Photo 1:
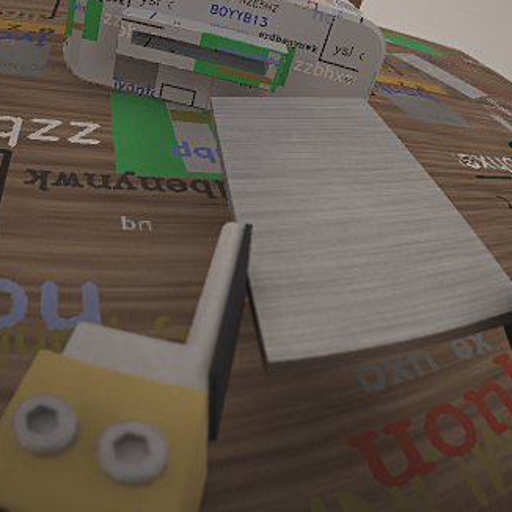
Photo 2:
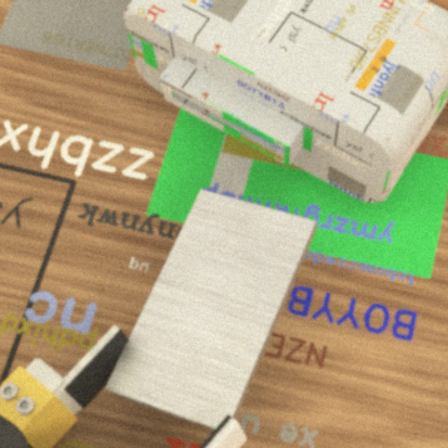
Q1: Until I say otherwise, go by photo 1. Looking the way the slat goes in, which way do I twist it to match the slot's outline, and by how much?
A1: Clockwise, 11.0°
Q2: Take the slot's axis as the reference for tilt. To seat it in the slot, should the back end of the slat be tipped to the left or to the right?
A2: left
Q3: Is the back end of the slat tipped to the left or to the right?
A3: right
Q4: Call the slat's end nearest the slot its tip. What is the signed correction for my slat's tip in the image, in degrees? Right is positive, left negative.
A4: 9.1°
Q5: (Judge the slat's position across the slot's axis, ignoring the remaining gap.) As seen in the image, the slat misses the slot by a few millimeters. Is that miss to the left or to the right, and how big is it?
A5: To the right, 27.4 mm
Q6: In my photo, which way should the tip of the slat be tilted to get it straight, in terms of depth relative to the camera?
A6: Away from the camera
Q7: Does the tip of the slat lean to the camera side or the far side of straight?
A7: It leans to the camera side, by 2.1°.
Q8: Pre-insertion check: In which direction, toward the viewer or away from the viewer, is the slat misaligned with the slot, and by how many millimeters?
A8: Away from the viewer, 7.1 mm
